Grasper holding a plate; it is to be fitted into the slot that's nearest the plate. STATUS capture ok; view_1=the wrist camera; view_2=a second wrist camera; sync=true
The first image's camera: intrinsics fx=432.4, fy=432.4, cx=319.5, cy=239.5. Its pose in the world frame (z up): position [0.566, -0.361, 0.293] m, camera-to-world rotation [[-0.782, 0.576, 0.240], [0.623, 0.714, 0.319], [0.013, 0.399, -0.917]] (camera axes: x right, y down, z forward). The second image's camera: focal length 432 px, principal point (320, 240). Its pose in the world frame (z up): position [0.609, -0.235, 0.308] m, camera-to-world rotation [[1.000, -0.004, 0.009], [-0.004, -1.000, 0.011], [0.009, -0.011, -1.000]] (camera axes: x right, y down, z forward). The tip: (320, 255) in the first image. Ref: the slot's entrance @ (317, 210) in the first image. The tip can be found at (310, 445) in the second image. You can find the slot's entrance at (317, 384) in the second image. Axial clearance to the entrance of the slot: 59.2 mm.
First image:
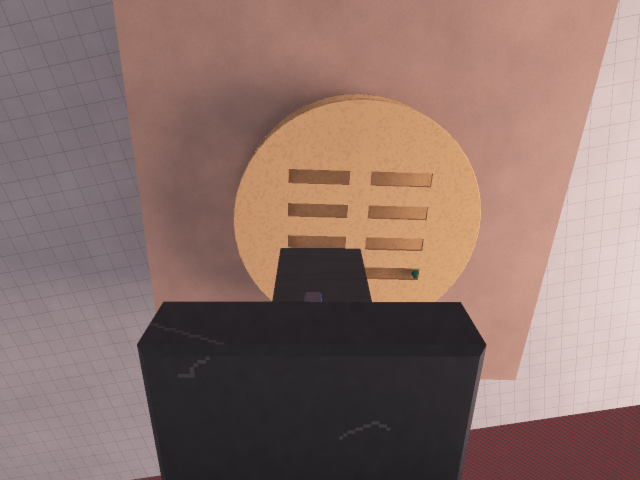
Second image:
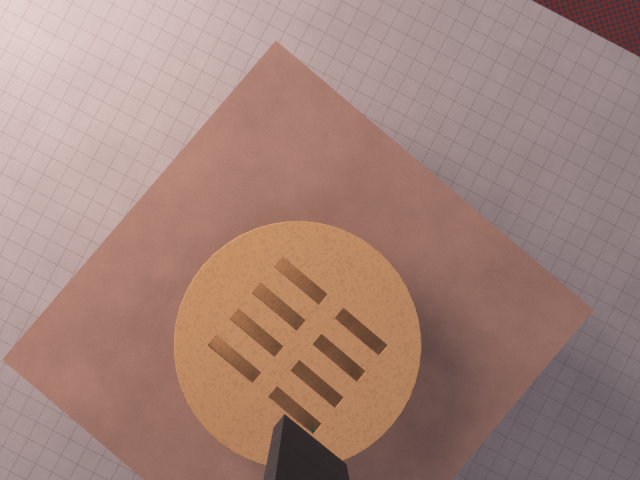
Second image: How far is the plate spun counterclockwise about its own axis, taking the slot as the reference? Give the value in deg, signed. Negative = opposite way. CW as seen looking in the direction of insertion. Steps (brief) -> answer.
Across its tip, its midline runs from (278, 420) to (341, 470)
Matched to the slot, that would run from (279, 419) to (340, 471)
So it's rolled about 1° counterclockwise
So: +1
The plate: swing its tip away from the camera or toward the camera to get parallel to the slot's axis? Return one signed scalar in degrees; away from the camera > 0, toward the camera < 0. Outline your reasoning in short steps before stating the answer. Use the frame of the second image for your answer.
Tip at (310, 445)
20 mm back along its center line: (310, 473)
If it were straight, that would be at (309, 475)
The difference has a component of 1.8 px toward the camera
At about 3.23 px/mm, that's 1.8 / 3.23 = 0.6 mm
Its back end leans asin(0.6 / 20) = 2° that way, so its tip points away from the camera
So: -2
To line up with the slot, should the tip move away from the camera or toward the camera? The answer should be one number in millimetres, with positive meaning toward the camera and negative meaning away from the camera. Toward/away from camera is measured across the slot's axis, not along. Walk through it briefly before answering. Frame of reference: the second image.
The second image: tip at (310, 445), slot at (317, 384)
The first image: tip at (320, 255), slot at (317, 210)
Let g be the gap along the axis, d the offset away from the second image's camera, and s the offset to the right in the second image
s ≈ -2.8 mm
In the second image it looks 20.8 mm out along the axis: 0.31 g + 0.95 d + 0.02 s = 20.8
In the first image it looks 16.2 mm out along the axis: 0.34 g - 0.76 d + 0.56 s = 16.2
Solving: g = 58.6 mm, d = 2.8 mm
So: +2.8
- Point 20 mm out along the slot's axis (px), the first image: (318, 225)
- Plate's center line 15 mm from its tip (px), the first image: (321, 276)
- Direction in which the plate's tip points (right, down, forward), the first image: [-0.01, -0.43, 0.90]
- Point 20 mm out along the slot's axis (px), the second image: (317, 398)
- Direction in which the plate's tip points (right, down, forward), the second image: [-0.03, 0.04, 1.00]
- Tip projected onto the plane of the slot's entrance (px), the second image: (311, 390)
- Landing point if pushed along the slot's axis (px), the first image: (318, 202)
